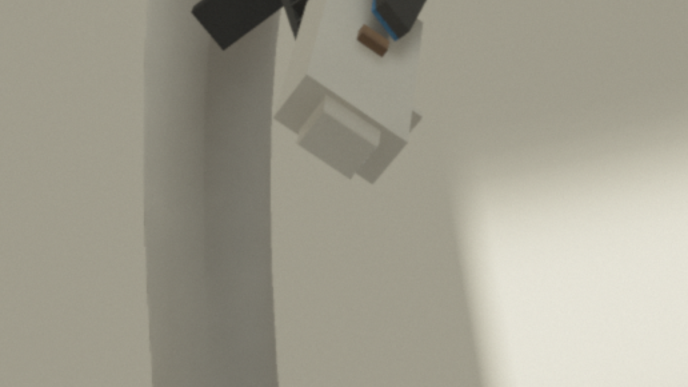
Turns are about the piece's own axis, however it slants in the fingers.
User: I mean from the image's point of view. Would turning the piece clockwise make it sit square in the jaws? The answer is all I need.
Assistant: yes

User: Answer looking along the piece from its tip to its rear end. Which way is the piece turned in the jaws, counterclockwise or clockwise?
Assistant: counterclockwise

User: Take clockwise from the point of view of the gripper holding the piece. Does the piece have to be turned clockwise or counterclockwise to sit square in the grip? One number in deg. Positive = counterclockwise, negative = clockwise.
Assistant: 17.3

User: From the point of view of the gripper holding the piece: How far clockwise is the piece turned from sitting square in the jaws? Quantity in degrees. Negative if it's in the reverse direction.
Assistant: 17.3
